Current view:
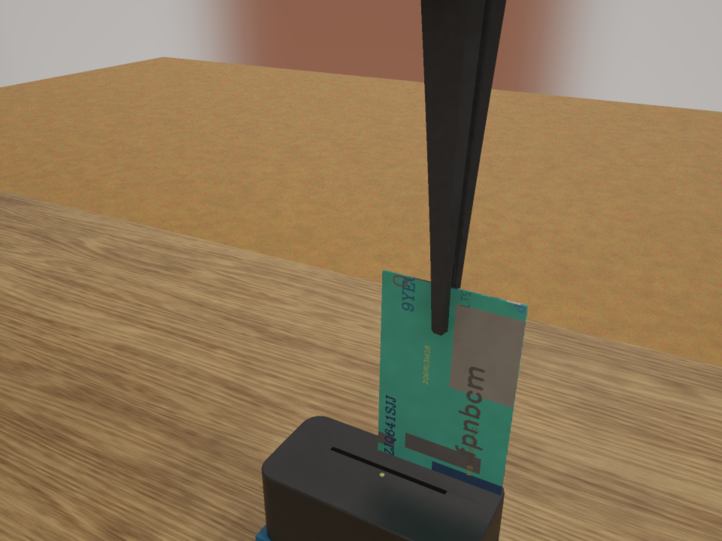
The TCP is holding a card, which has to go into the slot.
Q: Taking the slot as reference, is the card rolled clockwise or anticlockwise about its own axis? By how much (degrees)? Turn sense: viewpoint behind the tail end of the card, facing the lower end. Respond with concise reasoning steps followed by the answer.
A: Across its lower end, its midline runs from (381, 450) to (497, 494)
Matched to the slot, that would run from (381, 449) to (497, 494)
So it's rolled about 1° anticlockwise
Answer: 1° anticlockwise

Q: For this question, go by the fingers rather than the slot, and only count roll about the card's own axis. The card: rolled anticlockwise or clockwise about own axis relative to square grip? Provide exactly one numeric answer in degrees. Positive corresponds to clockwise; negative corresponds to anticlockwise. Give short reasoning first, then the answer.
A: Across its lower end, its midline runs from (381, 450) to (497, 494)
Square in the fingers, that would run from (385, 445) to (494, 499)
So it's rolled about 7° anticlockwise
Answer: -7

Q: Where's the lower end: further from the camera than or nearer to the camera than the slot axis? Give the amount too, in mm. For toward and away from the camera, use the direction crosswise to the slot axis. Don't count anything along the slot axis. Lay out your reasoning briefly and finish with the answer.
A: Lower end at (437, 471), slot at (386, 469)
Gap along the axis ≈ 10.1 mm
Pushed straight in, it lands at (435, 489)
Its miss has a component of 16.8 px nearer to the camera
Scale that way ≈ 1.7 px/mm
Offset = 16.8 / 1.7 = 9.9 mm
Answer: 9.9 mm nearer

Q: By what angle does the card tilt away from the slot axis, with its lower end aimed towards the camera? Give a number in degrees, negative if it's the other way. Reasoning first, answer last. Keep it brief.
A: Lower end at (437, 471)
50 mm back along its center line: (445, 371)
If it were straight, that would be at (443, 369)
The difference has a component of 1.5 px nearer to the camera
At about 1.53 px/mm, that's 1.5 / 1.53 = 1.0 mm
Its tail end leans asin(1.0 / 50) = 1° that way, so its lower end points further from the camera
Answer: -1

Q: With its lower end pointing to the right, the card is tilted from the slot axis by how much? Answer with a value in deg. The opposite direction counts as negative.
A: -1

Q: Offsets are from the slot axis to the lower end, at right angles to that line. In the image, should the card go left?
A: Yes

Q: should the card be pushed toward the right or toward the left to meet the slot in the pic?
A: toward the left

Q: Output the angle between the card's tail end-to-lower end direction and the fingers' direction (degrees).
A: 1

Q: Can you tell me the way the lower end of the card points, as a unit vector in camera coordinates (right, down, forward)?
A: [-0.01, 0.89, 0.46]

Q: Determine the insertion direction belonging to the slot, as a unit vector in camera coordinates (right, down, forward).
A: [0.00, 0.90, 0.44]
